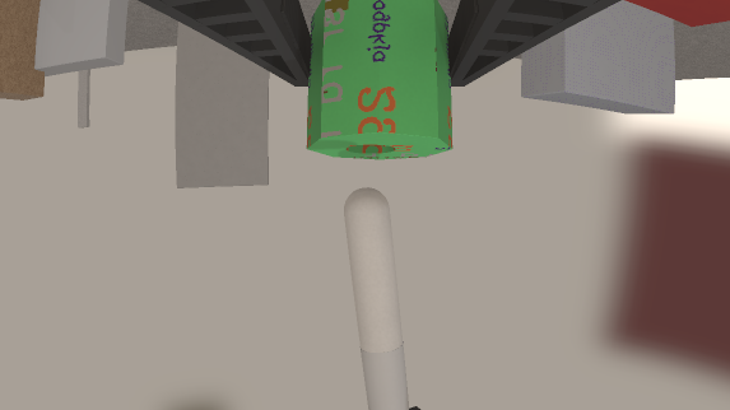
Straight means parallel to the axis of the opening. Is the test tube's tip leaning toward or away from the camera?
It's leaning toward the camera.
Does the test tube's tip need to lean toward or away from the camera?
It needs to lean away from the camera.
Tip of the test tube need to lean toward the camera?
No
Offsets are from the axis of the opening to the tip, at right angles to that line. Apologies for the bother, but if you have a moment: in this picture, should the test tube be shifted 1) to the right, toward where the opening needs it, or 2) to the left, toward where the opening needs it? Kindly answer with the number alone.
1
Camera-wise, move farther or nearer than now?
Farther
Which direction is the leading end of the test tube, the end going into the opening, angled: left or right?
left
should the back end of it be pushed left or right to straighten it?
left
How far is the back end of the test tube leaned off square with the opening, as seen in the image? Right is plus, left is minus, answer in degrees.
6°
